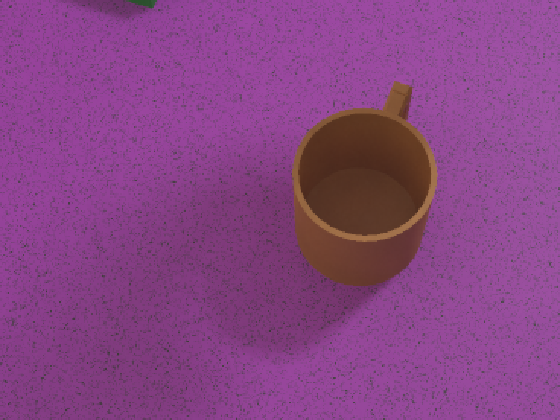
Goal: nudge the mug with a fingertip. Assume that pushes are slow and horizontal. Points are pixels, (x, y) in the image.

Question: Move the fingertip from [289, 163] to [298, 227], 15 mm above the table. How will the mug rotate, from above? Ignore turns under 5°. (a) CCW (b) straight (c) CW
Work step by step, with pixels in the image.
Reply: In the image, it goes mostly down.
The center of mass is at [364, 195]. Projected to the push's height, it's at [363, 208].
The push's line passes left of the center of mass.
Pushing down, left of the center of mass, turns it counterclockwise.
Answer: a
